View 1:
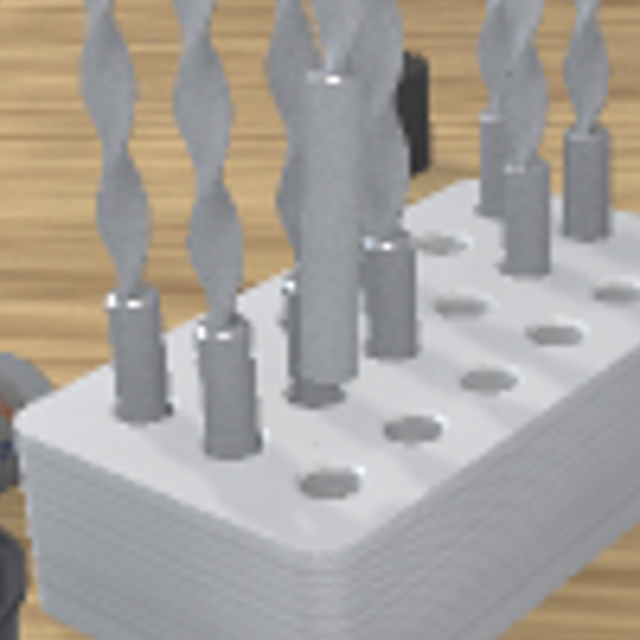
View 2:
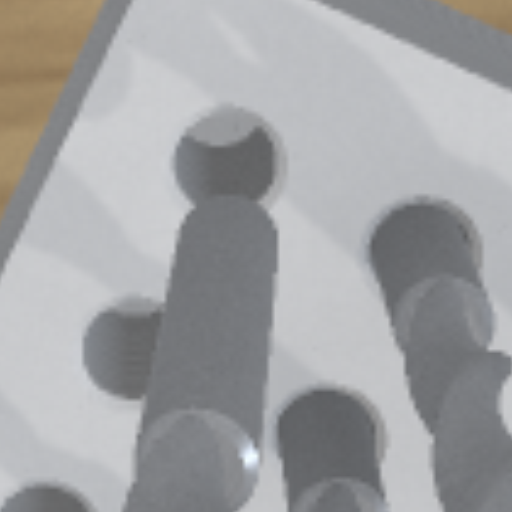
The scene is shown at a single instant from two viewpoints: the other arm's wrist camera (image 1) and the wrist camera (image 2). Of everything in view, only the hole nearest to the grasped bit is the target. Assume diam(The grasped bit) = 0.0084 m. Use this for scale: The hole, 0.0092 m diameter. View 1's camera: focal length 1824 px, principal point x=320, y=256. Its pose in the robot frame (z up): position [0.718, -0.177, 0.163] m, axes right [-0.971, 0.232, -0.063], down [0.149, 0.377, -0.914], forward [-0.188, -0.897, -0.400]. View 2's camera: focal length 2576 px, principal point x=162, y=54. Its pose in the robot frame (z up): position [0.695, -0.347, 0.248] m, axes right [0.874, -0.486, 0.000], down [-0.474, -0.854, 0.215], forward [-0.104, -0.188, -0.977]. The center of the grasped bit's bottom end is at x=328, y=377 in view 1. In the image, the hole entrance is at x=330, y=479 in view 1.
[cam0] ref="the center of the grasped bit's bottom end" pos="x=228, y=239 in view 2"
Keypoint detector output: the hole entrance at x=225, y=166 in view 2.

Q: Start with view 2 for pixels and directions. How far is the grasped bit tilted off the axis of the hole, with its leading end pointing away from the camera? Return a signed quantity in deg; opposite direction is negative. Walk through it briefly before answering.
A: Leading end at x=228, y=239
50 mm back along its center line: x=190, y=504
If it were straight, that would be at x=248, y=463
The difference has a component of 36.8 px away from the camera
At about 14.76 px/mm, that's 36.8 / 14.76 = 2.5 mm
Its back end leans asin(2.5 / 50) = 3° that way, so its leading end points toward the camera
Answer: -3

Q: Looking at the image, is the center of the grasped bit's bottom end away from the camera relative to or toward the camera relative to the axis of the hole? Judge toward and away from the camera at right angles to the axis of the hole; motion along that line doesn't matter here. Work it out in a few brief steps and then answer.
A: View 2: leading end at x=228, y=239, hole at x=225, y=166
View 1: leading end at x=328, y=377, hole at x=330, y=479
Let g be the gap along the axis, d the offset away from view 2's camera, and s the offset to the right in view 2
s ≈ -0.2 mm
In view 2 it looks 6.0 mm out along the axis: 0.26 g + 0.97 d = 6.0
In view 1 it looks 14.4 mm out along the axis: 0.86 g + 0.5 d + 0.11 s = 14.4
Solving: g = 15.6 mm, d = 2.0 mm
Answer: away

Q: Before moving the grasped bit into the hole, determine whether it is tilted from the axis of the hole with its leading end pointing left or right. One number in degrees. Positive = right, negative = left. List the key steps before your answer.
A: Leading end at x=228, y=239
50 mm back along its center line: x=190, y=504
If it were straight, that would be at x=248, y=463
The difference has a component of 61.8 px left
At about 15.69 px/mm, that's 61.8 / 15.69 = 3.9 mm
Its back end leans asin(3.9 / 50) = 4° that way, so its leading end points right
Answer: 4
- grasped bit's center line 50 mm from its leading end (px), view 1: x=337, y=34
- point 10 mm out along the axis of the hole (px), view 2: x=227, y=197
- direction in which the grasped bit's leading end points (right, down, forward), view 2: [0.07, -0.27, 0.96]
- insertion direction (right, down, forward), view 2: [0.00, -0.21, 0.98]
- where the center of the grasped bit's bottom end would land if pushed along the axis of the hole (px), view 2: x=224, y=189
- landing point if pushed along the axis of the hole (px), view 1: x=334, y=472
